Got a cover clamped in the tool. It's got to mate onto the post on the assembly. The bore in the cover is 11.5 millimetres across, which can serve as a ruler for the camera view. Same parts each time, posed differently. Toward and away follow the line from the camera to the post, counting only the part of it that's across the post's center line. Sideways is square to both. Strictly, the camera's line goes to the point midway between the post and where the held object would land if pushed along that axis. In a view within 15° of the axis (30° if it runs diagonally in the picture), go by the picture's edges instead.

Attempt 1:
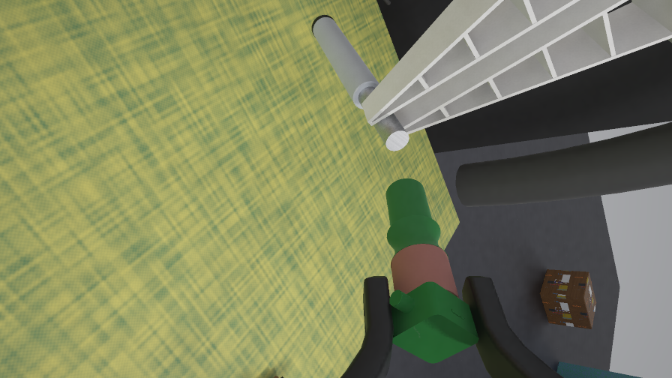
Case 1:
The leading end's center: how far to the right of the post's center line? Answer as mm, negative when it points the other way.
-8.6

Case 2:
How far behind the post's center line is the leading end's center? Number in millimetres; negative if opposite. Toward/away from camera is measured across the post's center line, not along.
3.5

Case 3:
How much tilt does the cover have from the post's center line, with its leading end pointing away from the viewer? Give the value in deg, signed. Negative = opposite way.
12

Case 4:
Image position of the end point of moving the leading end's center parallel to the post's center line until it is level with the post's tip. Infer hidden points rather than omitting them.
(383, 156)

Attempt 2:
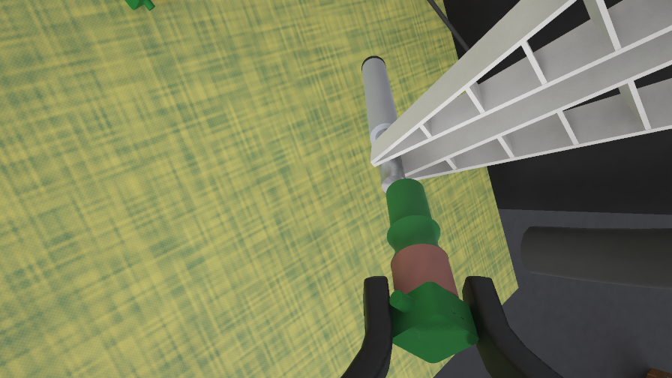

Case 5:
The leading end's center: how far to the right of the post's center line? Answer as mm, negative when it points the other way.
3.7

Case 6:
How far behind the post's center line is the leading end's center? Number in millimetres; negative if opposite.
-3.3

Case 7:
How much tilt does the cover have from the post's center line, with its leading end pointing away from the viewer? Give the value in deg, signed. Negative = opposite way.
0

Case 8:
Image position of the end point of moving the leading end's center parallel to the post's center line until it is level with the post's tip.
(401, 177)

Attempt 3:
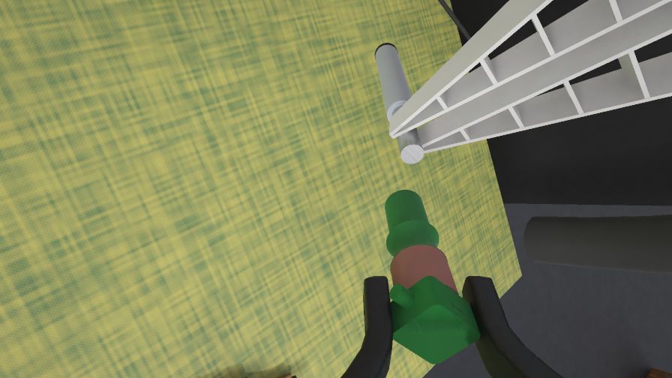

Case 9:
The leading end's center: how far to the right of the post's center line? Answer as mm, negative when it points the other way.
-8.5

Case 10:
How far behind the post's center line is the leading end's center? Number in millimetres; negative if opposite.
2.5

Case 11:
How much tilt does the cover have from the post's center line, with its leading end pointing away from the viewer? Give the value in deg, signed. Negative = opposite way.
7

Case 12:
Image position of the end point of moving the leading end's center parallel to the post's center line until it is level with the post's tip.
(395, 162)

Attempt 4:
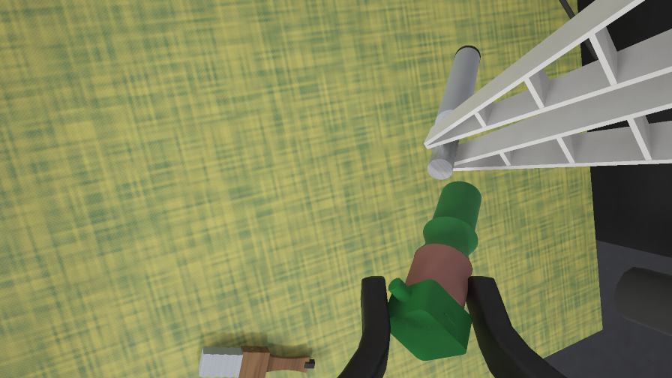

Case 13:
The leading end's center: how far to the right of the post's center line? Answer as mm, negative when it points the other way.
10.4

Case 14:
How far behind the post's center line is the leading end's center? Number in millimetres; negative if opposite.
-0.1

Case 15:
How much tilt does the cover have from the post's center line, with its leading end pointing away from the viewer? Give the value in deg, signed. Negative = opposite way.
0

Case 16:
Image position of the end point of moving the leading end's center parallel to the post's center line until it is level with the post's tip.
(464, 173)

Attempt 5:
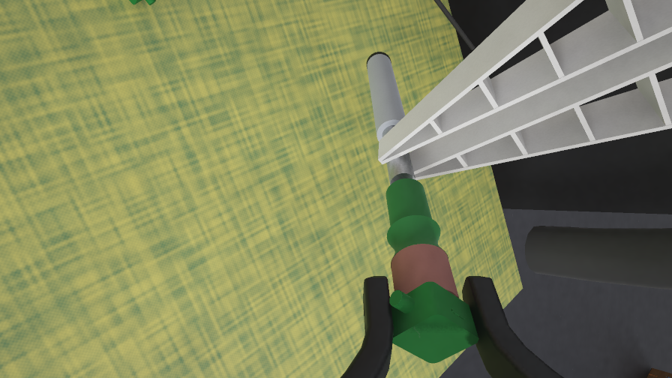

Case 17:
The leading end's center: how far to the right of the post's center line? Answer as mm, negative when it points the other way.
0.0

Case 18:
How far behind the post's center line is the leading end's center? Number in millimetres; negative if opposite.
0.0

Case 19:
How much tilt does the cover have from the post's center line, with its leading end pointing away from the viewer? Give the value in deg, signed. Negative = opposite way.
0

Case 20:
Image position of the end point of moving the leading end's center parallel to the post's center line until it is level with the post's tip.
(403, 183)

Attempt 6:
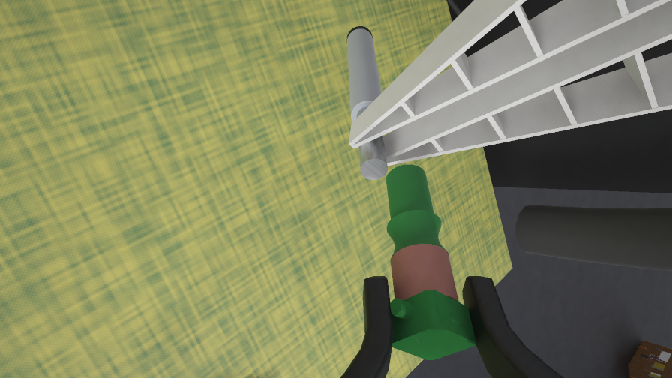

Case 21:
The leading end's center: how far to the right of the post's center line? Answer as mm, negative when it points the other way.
11.6

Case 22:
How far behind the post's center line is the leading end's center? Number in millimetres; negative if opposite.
4.4

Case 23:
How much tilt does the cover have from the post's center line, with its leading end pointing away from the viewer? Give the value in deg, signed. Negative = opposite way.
-6

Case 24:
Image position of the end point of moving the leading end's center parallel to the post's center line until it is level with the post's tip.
(404, 173)

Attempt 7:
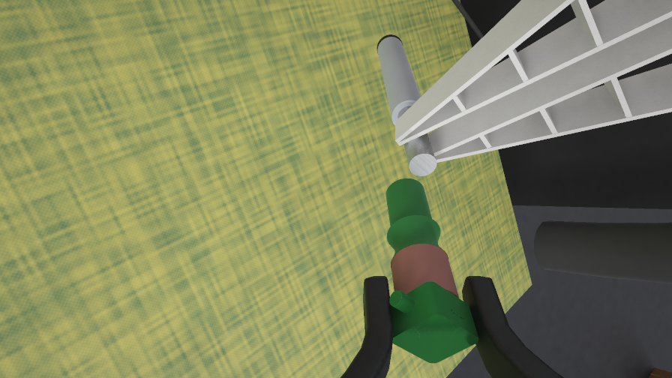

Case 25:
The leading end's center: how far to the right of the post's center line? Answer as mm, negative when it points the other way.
-9.3

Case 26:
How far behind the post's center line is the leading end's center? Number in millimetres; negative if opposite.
10.0

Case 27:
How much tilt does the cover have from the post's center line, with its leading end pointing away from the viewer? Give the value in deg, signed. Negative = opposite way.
0

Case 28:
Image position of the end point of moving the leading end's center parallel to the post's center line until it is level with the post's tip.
(404, 189)

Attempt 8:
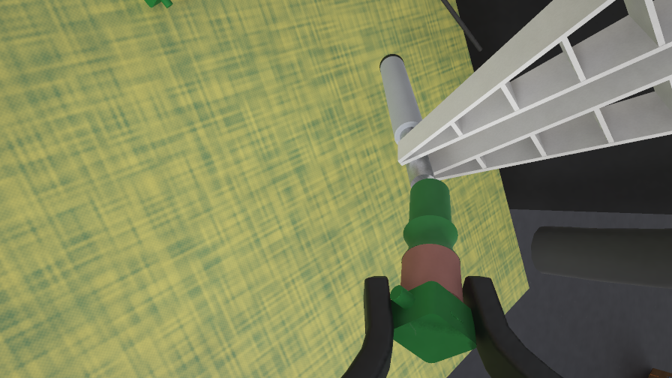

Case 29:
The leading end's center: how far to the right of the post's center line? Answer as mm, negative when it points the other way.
1.5

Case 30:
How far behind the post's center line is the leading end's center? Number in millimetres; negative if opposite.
-2.2

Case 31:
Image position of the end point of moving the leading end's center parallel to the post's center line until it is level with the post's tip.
(425, 179)
